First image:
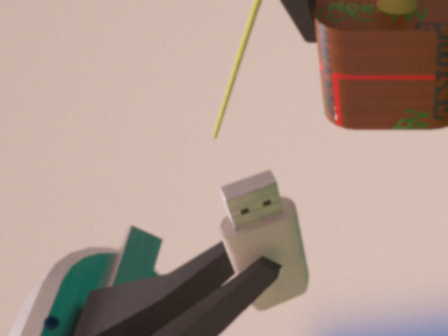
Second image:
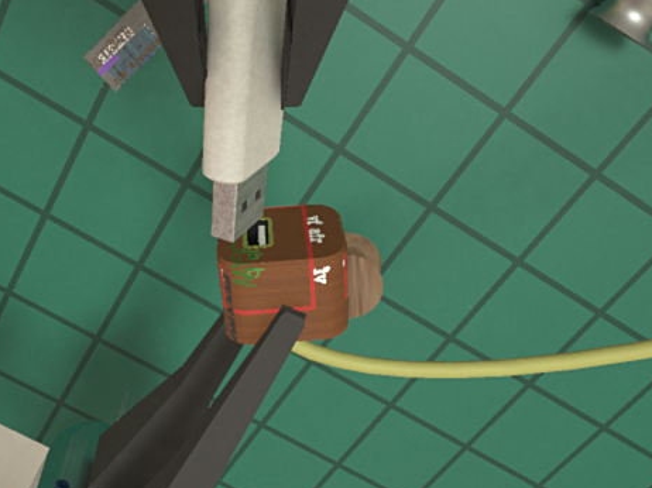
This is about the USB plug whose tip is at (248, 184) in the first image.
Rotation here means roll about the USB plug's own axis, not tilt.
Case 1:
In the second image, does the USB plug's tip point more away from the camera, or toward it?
away
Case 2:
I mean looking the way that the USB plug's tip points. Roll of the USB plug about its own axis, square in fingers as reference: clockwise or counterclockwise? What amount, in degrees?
26.8 degrees clockwise
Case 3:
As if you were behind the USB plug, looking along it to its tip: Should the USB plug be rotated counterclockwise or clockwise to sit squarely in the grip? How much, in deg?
26.8 degrees counterclockwise
